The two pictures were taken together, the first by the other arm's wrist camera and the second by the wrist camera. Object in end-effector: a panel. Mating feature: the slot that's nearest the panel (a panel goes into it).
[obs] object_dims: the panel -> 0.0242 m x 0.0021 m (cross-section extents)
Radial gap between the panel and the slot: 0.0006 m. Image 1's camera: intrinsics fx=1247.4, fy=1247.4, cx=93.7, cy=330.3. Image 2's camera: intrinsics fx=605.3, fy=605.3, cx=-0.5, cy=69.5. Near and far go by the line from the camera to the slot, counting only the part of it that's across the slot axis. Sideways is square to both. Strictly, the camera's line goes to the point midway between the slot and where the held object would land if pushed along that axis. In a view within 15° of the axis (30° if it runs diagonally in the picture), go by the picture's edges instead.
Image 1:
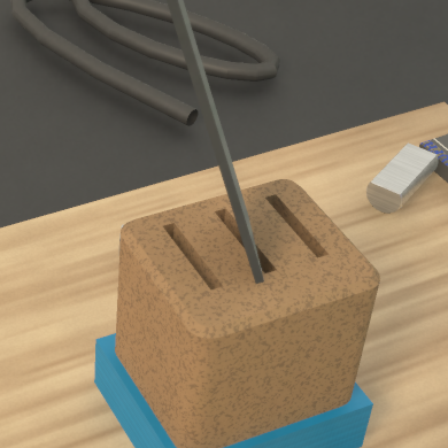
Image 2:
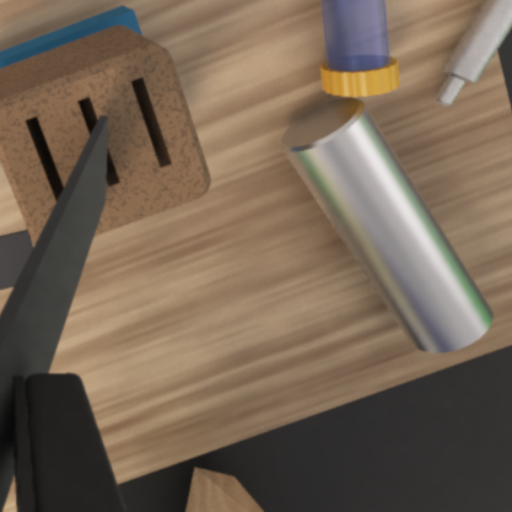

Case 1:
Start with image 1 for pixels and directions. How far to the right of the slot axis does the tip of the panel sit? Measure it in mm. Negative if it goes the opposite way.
2.0
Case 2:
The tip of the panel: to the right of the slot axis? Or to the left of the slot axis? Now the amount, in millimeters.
right, 2.0 mm
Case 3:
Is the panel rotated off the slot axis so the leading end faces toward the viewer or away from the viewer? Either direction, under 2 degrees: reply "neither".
away
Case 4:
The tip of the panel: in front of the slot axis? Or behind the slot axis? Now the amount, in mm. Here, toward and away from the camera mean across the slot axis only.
in front, 3.9 mm
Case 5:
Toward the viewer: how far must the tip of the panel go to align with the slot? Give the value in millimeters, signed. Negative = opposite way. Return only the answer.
-3.9
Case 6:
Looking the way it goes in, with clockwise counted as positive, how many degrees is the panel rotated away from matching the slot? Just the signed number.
+20
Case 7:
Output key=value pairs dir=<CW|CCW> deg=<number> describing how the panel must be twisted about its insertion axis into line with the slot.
dir=CCW deg=20
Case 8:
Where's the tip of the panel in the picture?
(251, 248)
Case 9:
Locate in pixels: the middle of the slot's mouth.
(244, 240)
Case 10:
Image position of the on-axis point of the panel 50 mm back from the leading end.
(203, 90)
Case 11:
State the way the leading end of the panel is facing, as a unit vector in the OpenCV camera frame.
[0.30, 0.63, 0.72]
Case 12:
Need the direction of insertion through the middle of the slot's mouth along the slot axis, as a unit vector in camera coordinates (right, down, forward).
[-0.02, 0.71, 0.70]
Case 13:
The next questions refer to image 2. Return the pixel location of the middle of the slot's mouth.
(99, 142)
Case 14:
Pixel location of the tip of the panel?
(103, 158)
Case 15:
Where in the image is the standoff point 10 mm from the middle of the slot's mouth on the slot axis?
(106, 154)
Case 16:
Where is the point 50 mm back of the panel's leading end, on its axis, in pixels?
(63, 256)
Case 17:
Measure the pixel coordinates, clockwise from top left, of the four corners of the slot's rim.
(77, 100), (89, 96), (120, 182), (108, 186)
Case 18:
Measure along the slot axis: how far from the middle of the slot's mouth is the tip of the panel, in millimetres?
1.0 mm
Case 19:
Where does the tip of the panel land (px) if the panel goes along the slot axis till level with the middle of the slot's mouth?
(102, 157)
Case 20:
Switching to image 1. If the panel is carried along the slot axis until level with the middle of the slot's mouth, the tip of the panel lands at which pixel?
(251, 251)
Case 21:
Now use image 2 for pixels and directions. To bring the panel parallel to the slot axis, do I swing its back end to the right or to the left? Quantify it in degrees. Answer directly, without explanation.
right, 18 degrees
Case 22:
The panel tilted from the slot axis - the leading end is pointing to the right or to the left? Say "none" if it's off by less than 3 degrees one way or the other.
right
